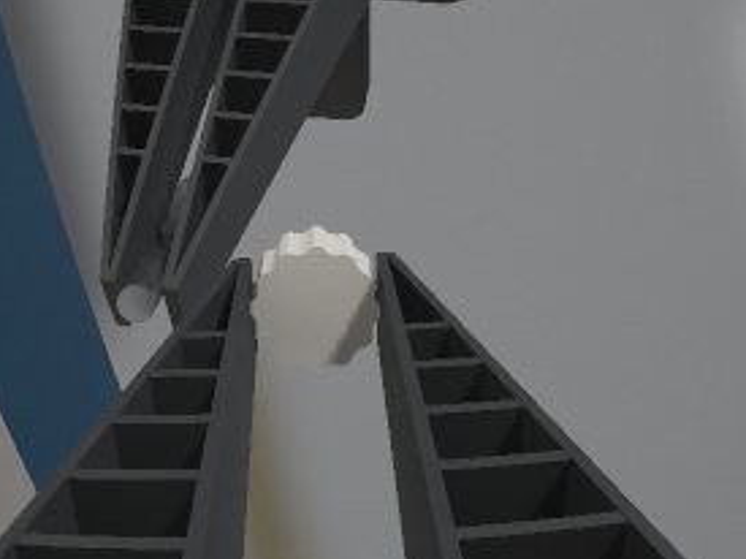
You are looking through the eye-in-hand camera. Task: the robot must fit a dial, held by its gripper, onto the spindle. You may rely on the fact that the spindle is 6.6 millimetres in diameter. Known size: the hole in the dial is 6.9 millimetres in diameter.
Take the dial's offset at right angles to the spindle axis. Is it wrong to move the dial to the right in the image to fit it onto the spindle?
Yes
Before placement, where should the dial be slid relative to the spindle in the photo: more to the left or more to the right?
It should be slid more to the left.
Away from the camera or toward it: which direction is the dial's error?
Toward the camera.
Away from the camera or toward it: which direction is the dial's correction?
Away from the camera.
